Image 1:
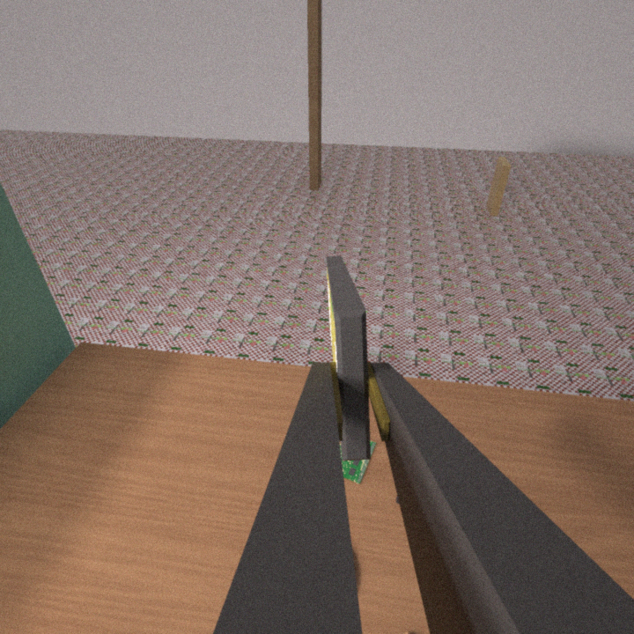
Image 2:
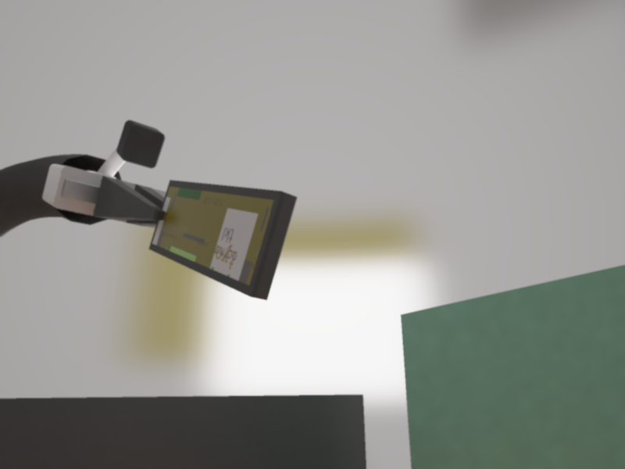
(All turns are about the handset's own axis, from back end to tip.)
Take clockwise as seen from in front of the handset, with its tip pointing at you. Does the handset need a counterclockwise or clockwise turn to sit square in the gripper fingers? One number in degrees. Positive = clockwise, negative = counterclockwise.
-4
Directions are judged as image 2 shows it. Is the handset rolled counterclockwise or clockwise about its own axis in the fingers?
clockwise
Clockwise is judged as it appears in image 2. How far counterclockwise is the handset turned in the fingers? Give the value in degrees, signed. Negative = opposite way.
-4
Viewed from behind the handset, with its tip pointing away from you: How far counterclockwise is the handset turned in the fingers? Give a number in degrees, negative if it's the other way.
+4
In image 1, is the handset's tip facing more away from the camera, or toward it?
away
